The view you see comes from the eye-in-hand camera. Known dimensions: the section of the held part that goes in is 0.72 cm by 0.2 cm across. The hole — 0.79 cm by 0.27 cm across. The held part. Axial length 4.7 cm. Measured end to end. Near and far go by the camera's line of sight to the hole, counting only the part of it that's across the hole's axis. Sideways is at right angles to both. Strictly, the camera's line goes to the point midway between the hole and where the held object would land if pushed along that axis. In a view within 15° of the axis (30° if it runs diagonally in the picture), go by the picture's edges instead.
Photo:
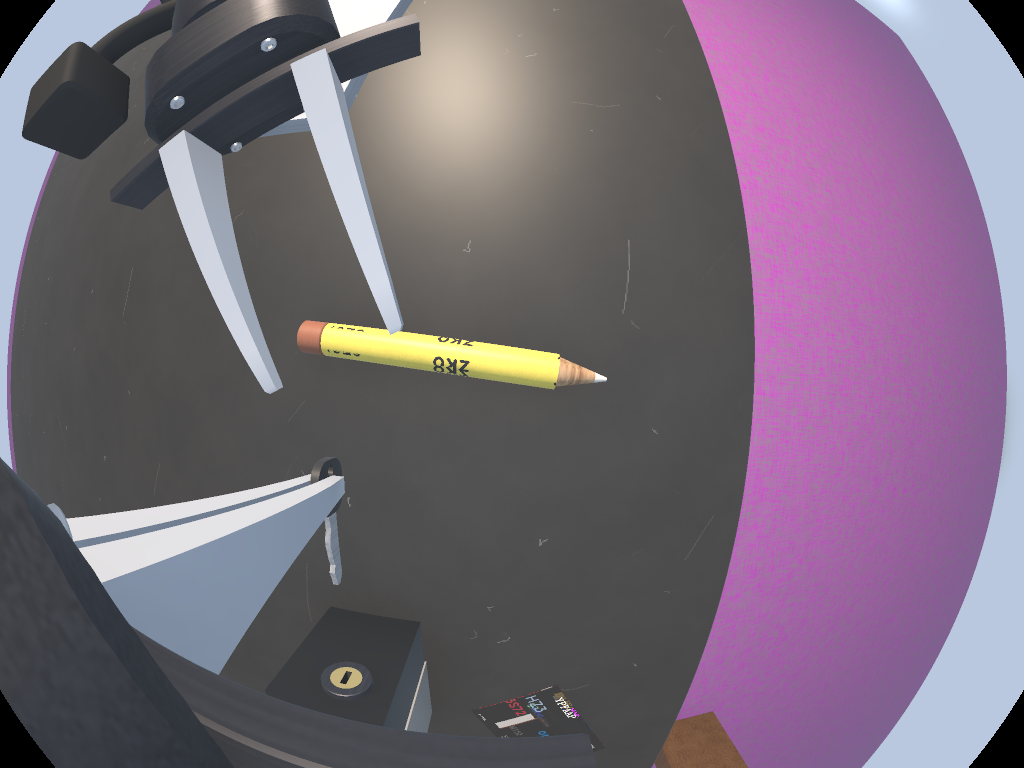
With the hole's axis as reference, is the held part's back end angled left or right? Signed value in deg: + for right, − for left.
0

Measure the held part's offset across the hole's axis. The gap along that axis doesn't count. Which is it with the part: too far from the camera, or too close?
Too far from the camera, 4.9 mm.

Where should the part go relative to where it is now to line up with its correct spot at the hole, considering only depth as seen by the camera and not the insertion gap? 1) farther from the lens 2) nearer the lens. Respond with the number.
2
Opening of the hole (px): (346, 677)
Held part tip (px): (336, 583)
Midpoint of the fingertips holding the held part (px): (330, 481)
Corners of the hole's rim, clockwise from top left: (346, 670), (352, 672), (346, 684), (339, 682)
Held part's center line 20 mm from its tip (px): (331, 533)
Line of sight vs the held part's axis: 60°
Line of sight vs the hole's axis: 45°
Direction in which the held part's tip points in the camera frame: [-0.03, 1.00, -0.01]
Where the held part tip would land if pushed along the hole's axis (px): (353, 668)
